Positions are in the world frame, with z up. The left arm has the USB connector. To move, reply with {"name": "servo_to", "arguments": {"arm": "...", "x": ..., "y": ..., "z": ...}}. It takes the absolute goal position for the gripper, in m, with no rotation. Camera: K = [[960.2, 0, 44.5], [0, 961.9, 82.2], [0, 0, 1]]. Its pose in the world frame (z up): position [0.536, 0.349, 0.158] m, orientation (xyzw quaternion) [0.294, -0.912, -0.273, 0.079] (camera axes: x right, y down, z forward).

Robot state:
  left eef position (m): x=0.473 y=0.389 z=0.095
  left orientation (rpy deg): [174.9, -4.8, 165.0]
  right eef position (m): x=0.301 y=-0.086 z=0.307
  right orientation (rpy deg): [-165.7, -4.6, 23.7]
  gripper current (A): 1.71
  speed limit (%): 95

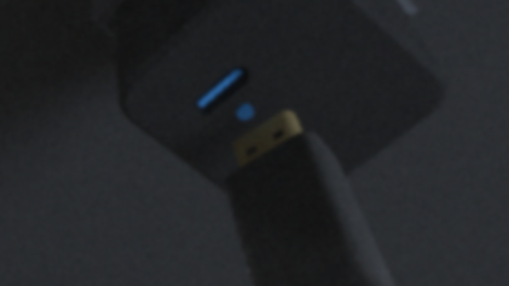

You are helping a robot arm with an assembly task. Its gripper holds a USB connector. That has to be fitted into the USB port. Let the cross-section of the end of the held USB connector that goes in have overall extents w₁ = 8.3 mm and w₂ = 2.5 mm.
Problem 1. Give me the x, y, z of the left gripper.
x=0.473 y=0.389 z=0.095
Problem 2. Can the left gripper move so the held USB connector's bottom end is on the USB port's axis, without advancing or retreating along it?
{"name": "servo_to", "arguments": {"arm": "left", "x": 0.479, "y": 0.389, "z": 0.095}}
